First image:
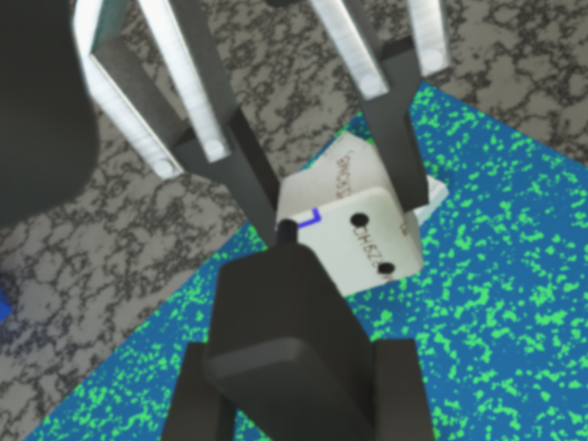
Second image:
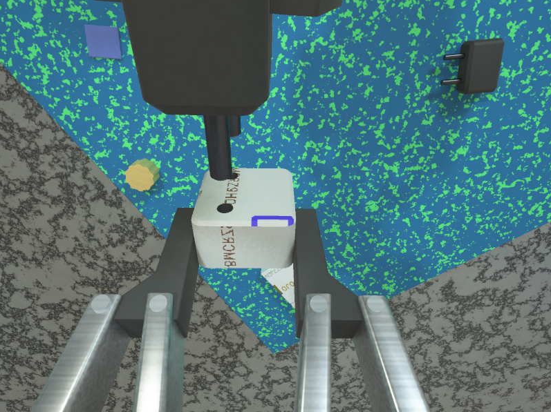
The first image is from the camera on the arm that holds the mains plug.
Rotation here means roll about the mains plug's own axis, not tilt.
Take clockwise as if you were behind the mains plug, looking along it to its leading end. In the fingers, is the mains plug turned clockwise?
no
